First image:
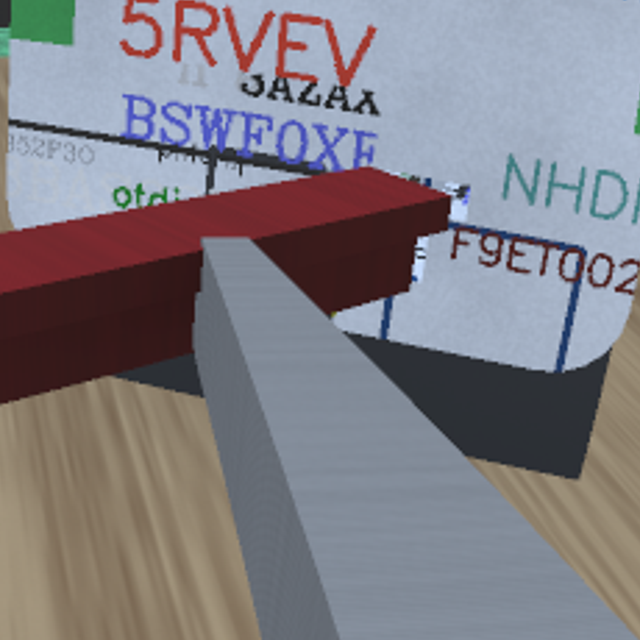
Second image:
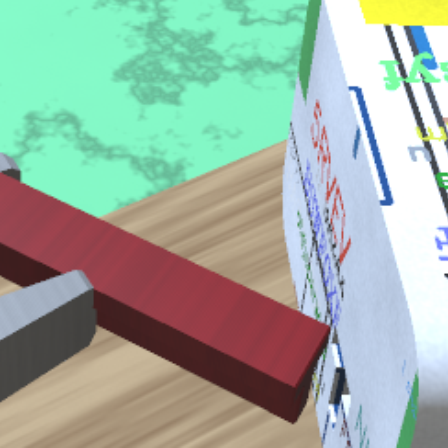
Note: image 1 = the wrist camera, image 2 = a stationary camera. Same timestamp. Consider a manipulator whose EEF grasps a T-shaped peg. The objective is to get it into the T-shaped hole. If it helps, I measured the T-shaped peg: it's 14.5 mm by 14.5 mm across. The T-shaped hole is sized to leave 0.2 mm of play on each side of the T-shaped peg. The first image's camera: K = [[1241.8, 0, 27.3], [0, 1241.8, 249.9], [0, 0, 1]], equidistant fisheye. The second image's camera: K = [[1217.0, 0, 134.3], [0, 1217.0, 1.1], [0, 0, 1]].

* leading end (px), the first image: (404, 232)
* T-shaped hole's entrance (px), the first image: (409, 228)
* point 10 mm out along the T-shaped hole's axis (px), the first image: (397, 252)
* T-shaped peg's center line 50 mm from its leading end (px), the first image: (96, 305)
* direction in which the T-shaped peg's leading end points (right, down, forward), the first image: [0.84, -0.16, 0.52]
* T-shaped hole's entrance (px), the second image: (336, 390)
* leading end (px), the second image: (307, 386)
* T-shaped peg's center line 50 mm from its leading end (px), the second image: (50, 259)
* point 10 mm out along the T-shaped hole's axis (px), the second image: (275, 390)
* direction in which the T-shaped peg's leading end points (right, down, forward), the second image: [0.87, 0.33, -0.38]
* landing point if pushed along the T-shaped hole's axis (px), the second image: (337, 386)
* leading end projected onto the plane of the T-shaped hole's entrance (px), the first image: (410, 221)

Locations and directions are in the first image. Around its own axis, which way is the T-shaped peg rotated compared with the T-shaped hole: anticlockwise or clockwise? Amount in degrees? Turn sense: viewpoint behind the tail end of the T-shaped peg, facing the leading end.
anticlockwise, 1.2 degrees

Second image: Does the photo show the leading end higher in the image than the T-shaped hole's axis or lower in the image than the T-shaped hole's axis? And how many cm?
higher, 0.06 cm

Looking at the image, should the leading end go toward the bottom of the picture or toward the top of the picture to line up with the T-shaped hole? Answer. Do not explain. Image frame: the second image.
down
